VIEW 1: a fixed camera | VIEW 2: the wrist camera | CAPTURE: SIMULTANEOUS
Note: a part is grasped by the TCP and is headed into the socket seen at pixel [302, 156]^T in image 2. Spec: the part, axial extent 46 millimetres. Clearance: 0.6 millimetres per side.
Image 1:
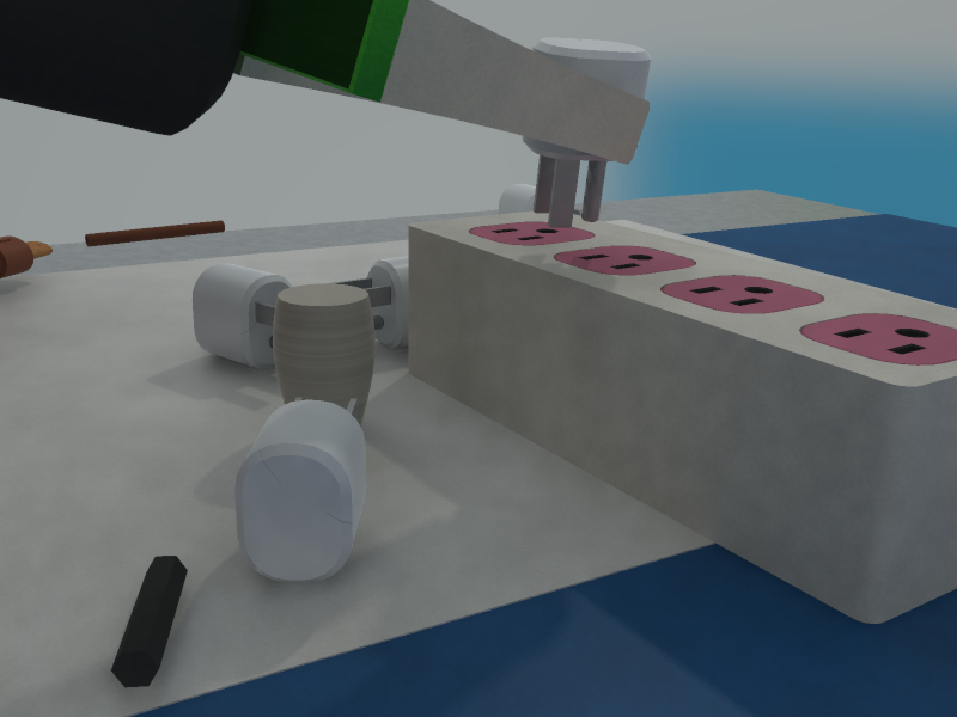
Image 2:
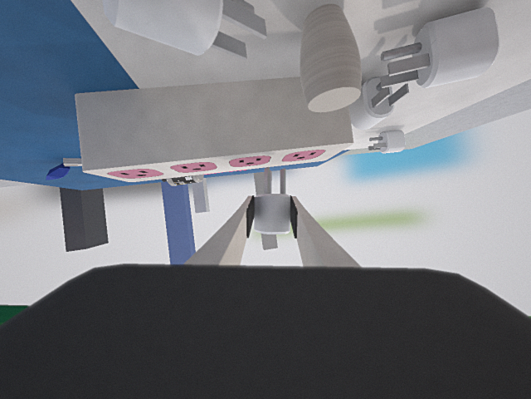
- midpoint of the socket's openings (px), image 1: [531, 232]
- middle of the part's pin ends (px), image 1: [569, 219]
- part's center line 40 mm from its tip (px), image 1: [589, 70]
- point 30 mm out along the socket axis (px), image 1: [535, 130]
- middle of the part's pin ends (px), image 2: [272, 169]
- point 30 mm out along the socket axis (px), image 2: [307, 194]
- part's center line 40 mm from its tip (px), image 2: [271, 223]
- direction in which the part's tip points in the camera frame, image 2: [0.01, -1.00, 0.04]
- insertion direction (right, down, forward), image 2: [-0.13, -0.99, 0.03]
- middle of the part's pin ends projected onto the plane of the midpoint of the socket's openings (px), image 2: [270, 157]
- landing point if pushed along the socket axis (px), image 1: [568, 251]
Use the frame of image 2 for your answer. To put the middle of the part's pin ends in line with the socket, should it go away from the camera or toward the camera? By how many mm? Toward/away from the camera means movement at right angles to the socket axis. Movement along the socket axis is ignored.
away, 12.3 mm
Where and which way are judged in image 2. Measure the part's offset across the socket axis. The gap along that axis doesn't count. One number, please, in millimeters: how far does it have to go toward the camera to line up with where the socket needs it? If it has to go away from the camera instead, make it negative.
-12.3 mm
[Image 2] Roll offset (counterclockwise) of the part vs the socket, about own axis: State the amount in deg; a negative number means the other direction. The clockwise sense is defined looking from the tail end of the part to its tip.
-18
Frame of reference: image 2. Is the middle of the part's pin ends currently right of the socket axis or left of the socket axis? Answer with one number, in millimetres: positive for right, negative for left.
-24.3
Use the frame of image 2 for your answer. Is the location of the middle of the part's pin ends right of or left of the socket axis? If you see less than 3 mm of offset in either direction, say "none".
left
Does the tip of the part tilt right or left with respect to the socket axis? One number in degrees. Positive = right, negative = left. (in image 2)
7
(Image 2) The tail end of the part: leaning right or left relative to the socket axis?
left
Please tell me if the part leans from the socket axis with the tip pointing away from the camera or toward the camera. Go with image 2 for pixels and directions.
away
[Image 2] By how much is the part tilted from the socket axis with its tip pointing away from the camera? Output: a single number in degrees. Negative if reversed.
2
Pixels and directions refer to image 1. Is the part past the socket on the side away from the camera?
No
